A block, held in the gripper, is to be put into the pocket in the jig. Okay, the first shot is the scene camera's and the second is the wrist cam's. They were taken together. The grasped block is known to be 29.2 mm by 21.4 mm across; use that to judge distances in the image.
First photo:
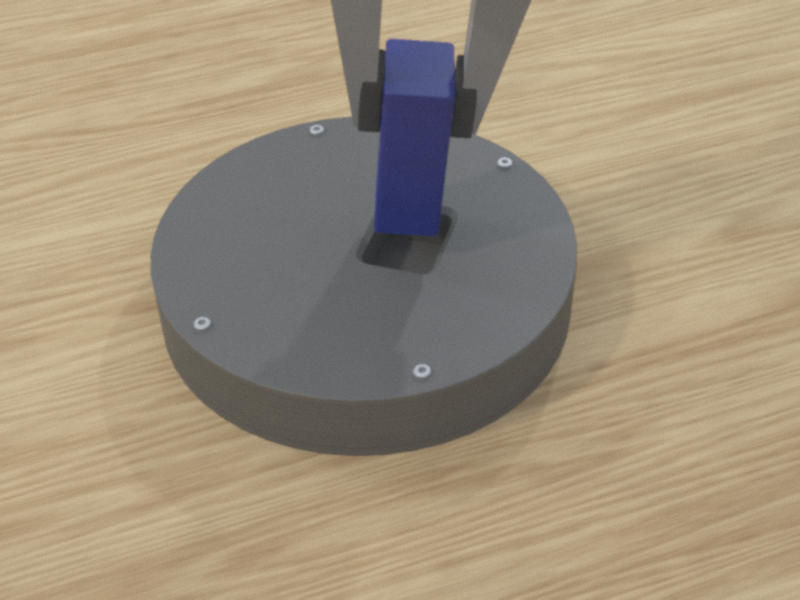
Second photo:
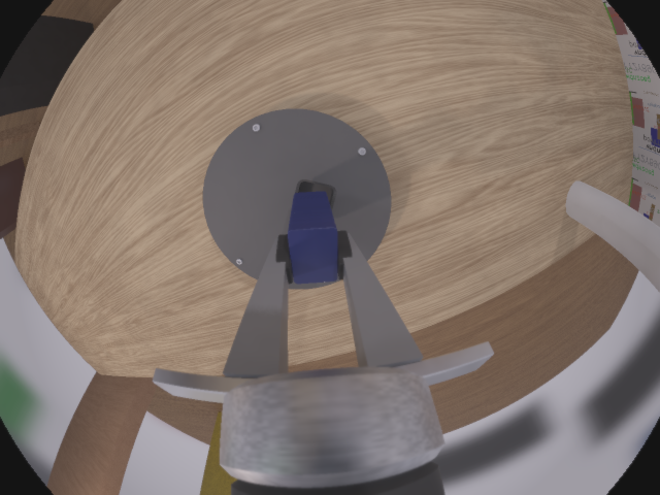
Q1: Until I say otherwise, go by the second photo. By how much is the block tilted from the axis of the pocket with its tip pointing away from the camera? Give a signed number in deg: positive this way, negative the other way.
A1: 0

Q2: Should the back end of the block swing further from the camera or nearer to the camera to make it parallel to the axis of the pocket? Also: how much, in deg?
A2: 0 deg

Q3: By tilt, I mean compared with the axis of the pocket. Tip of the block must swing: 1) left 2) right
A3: 2

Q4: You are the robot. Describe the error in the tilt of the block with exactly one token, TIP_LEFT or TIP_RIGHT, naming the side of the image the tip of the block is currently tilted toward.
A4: TIP_LEFT

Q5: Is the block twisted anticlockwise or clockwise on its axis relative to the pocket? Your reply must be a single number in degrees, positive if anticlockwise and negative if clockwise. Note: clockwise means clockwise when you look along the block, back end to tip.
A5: +16

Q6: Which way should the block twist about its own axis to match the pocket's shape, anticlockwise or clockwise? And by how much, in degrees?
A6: clockwise, 16 deg
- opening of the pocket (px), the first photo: (407, 234)
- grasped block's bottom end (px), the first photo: (406, 205)
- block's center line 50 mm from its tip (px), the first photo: (418, 82)
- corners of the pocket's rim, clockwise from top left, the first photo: (387, 199), (454, 211), (429, 272), (358, 258)
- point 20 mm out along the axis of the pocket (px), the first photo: (407, 189)
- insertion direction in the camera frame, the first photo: [0.01, 0.72, 0.70]
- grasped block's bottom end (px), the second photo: (311, 212)
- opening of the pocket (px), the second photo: (312, 206)
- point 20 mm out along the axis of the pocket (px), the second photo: (310, 216)
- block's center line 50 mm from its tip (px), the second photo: (313, 251)
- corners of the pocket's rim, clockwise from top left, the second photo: (300, 181), (335, 189), (323, 230), (291, 222)
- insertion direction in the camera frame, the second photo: [-0.02, -0.48, 0.88]
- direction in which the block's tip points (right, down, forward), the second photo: [-0.10, -0.50, 0.86]
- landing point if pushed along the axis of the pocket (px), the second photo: (312, 206)
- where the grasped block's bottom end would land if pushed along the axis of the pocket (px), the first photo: (407, 234)
